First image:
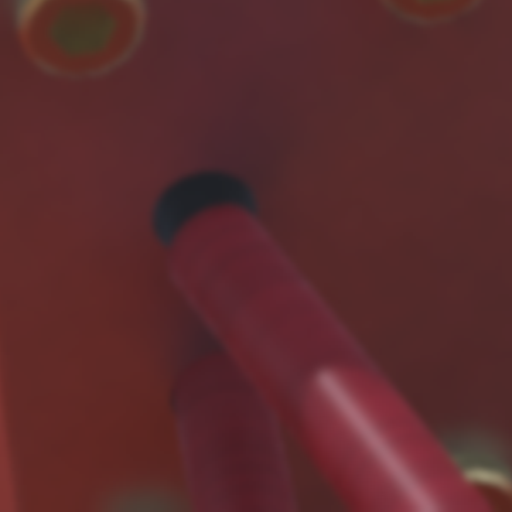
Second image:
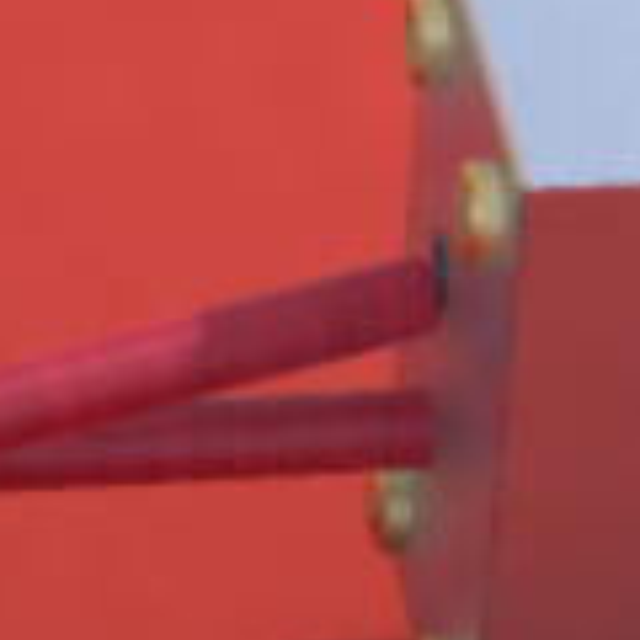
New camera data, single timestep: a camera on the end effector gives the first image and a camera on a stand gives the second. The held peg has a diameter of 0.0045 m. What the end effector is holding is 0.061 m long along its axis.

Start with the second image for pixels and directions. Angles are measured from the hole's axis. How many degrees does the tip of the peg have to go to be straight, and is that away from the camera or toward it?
14°, toward the camera
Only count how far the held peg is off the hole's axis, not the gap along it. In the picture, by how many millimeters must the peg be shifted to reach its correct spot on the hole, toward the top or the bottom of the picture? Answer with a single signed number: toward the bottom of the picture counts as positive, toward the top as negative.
-1.0 mm
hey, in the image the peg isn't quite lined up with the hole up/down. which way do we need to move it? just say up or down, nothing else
up
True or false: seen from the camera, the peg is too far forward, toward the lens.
False
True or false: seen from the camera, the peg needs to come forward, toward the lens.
True
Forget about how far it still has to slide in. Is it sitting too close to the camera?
No
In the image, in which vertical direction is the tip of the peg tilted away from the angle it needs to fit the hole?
Up
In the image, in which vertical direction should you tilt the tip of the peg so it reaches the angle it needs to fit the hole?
Down
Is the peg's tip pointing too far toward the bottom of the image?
No
